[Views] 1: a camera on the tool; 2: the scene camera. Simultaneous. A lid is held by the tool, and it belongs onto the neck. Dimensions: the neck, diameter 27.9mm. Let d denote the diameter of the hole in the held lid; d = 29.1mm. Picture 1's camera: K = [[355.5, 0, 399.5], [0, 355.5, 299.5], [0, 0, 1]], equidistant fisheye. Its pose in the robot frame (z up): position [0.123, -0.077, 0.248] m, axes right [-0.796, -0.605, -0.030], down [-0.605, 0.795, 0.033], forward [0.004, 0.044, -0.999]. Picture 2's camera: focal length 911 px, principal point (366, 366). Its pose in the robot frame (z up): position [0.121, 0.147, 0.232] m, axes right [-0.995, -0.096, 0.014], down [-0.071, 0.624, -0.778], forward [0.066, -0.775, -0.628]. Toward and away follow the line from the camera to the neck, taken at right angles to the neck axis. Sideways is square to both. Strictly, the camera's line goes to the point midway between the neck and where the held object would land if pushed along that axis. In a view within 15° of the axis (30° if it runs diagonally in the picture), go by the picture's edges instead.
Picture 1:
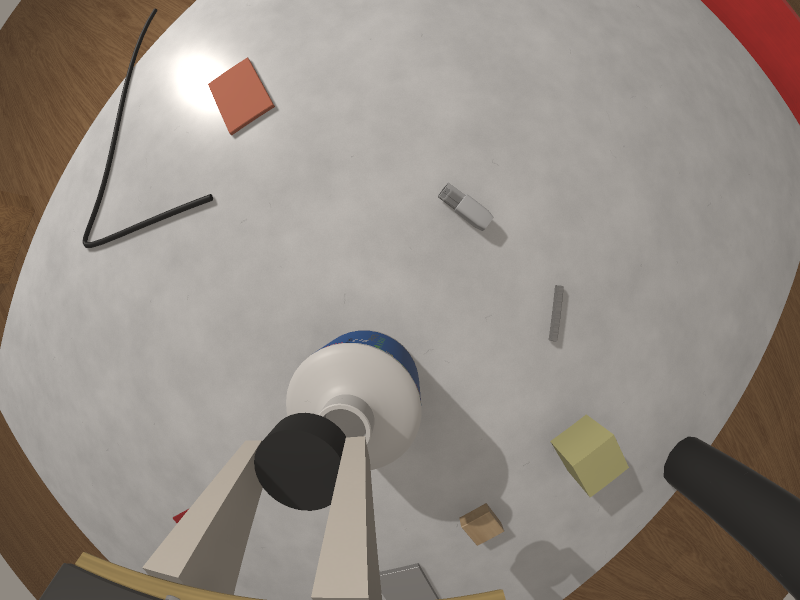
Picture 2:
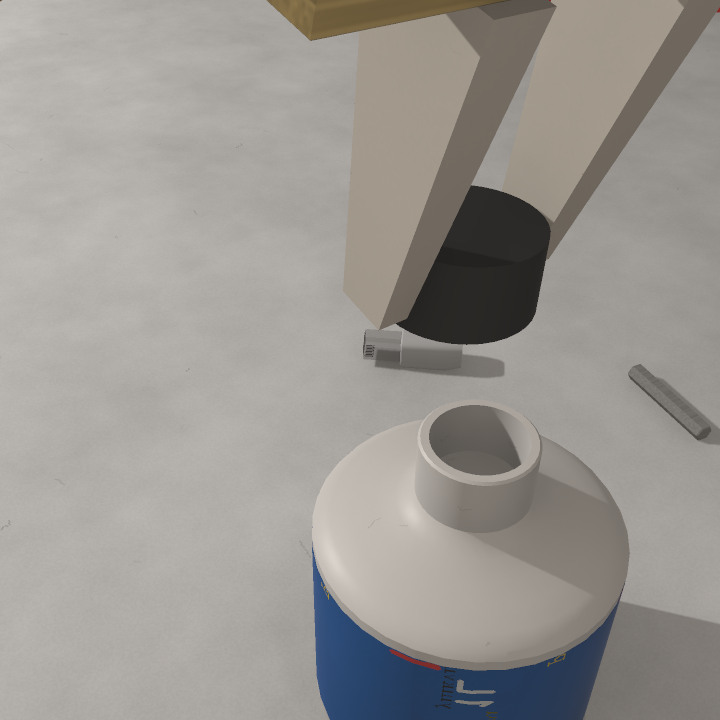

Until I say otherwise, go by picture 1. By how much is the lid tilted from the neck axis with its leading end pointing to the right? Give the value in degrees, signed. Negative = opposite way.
-2
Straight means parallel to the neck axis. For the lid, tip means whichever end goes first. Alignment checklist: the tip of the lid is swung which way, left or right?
left
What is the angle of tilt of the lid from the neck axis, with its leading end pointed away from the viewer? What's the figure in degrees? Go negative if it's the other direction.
+1
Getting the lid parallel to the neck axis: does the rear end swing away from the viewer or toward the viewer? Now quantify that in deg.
Away, 1°
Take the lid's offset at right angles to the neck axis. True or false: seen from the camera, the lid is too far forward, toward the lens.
True
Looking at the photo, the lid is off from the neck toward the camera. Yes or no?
Yes
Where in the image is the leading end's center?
(309, 451)
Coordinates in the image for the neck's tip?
(342, 431)
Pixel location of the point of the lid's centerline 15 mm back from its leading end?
(300, 469)
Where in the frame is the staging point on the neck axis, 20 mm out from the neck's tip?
(333, 449)
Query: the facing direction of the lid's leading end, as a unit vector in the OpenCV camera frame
[-0.01, -0.03, 1.00]
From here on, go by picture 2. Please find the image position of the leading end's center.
(455, 298)
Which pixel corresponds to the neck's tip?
(479, 438)
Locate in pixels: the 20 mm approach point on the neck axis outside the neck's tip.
(488, 369)
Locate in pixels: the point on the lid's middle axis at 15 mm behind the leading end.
(464, 232)
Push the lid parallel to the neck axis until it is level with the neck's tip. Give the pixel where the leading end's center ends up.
(443, 430)
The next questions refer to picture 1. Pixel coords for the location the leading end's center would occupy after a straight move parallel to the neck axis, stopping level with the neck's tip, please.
(330, 418)
